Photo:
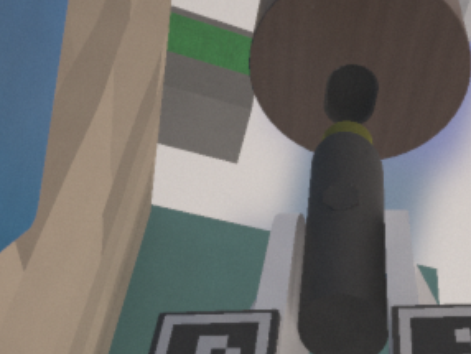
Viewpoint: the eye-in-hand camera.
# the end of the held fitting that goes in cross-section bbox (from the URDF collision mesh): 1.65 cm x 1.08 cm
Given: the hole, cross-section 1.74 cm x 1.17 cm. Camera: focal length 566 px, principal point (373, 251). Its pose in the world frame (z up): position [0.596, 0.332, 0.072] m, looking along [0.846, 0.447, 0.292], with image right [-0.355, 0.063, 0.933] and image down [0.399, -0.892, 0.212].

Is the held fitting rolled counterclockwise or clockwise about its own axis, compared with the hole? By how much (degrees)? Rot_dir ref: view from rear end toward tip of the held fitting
counterclockwise, 12°
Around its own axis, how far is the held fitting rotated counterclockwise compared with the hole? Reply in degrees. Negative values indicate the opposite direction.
12
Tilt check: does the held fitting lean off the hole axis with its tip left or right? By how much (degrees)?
right, 1°
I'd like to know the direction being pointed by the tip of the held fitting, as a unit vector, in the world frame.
[0.23, 0.97, 0.01]
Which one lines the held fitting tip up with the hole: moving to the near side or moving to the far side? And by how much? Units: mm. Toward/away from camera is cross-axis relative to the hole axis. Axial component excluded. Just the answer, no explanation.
far side, 4.6 mm
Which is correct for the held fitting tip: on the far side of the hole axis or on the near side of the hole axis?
near side
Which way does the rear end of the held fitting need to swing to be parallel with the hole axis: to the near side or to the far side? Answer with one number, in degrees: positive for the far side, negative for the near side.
0
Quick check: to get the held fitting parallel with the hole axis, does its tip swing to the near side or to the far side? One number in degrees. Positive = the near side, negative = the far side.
0
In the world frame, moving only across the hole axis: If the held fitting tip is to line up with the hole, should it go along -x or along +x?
+x
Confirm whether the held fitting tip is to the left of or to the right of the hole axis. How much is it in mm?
left, 0.6 mm
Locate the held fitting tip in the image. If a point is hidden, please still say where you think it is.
(348, 150)
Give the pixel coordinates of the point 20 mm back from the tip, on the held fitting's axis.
(346, 218)
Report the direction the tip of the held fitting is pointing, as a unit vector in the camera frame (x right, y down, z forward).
[-0.01, -0.77, 0.63]
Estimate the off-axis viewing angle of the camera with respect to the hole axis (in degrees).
36°
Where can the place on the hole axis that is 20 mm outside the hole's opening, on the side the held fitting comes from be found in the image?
(350, 149)
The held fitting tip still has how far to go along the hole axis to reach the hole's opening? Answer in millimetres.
25.6 mm
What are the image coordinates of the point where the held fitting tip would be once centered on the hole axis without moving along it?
(350, 166)
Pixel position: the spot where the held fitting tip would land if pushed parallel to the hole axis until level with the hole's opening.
(348, 81)
